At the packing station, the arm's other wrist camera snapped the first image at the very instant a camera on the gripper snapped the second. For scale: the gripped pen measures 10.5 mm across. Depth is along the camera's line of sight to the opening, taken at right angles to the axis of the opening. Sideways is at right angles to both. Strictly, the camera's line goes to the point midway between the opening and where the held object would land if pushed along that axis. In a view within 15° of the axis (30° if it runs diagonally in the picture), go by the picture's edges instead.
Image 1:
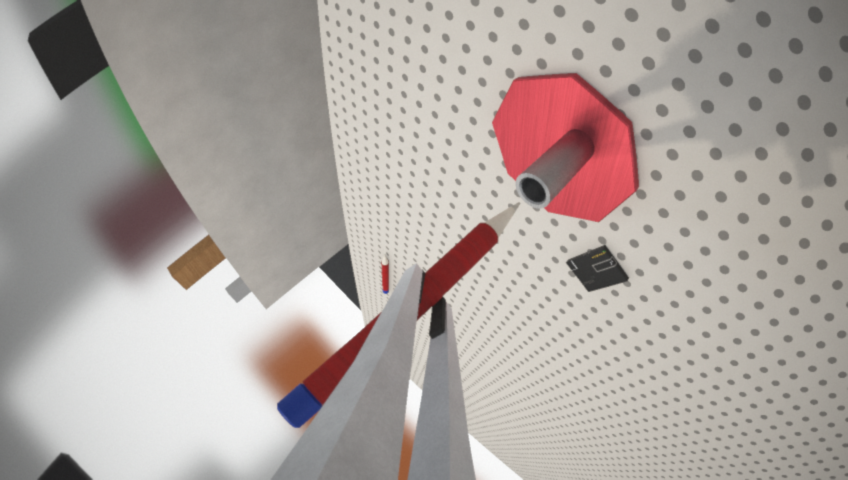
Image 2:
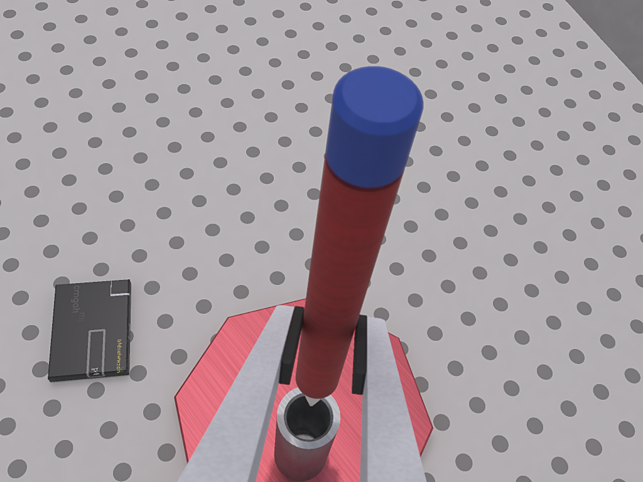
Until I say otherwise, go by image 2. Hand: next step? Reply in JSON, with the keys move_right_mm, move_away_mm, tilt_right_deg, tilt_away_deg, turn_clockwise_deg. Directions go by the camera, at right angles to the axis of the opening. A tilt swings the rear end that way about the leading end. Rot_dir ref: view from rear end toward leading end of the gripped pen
{"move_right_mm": 0.0, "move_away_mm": -0.7, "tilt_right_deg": 0, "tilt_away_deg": 0, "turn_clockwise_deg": 0}
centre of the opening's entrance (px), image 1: (532, 191)
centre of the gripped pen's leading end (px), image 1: (519, 203)
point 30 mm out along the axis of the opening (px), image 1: (491, 230)
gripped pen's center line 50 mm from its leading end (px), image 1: (439, 278)
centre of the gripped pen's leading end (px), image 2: (311, 404)
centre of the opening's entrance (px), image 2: (308, 416)
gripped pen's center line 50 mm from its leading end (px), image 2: (326, 333)
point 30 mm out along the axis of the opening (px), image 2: (316, 382)
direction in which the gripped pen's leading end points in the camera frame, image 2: [-0.08, 0.50, 0.86]
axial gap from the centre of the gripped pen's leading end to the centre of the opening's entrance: 9.5 mm
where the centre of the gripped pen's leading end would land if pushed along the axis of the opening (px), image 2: (309, 414)
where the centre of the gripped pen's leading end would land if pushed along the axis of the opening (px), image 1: (531, 191)

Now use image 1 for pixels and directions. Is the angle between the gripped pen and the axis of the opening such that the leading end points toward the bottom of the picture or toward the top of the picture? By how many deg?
0°

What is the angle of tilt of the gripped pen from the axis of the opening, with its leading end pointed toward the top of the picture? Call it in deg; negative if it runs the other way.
0
